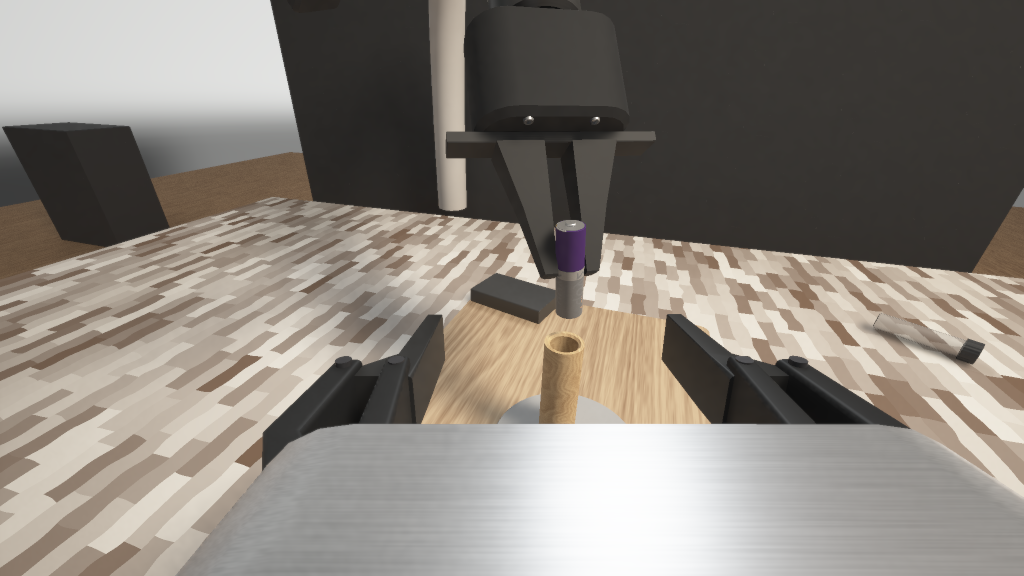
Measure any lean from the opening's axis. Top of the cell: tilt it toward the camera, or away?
Away

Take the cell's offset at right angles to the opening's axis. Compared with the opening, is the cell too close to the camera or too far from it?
Too far

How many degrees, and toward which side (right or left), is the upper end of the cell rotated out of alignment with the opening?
4° to the left

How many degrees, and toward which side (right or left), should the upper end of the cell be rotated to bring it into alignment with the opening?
4° to the right
